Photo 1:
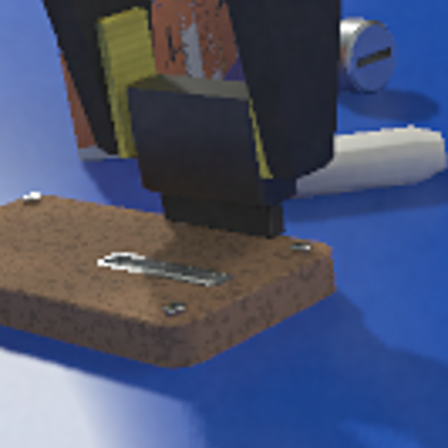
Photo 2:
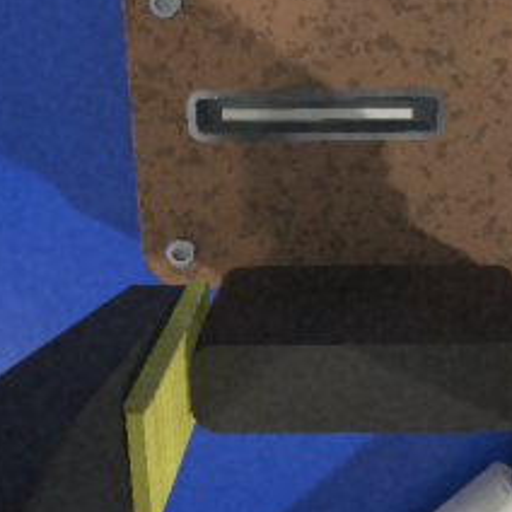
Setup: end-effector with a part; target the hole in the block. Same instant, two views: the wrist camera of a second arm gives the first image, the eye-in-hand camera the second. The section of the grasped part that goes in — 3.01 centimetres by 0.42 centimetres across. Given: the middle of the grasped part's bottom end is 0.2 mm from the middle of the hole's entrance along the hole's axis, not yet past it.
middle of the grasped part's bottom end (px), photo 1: [223, 226]
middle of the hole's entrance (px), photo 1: [164, 269]
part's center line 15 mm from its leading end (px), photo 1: [211, 151]
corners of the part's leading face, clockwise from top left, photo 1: [163, 220], [178, 214], [287, 232], [272, 239]
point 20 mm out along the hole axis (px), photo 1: [145, 164]
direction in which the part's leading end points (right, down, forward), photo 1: [0.12, 0.90, 0.42]
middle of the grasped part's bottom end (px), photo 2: [368, 279]
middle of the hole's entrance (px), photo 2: [316, 115]
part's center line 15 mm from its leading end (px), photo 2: [369, 330]
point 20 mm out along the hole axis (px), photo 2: [305, 153]
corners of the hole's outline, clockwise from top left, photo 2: [194, 98], [437, 96], [437, 131], [196, 133]
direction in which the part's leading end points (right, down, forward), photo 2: [0.00, -0.23, 0.97]
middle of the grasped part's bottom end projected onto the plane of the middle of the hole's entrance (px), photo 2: [368, 278]
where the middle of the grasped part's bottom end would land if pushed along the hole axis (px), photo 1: [223, 227]
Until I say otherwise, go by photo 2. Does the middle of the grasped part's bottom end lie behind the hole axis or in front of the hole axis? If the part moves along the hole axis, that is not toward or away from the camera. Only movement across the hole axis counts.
behind
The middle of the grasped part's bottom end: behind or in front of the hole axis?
behind
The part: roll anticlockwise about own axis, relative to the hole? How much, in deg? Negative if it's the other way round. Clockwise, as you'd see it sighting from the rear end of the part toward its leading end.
0
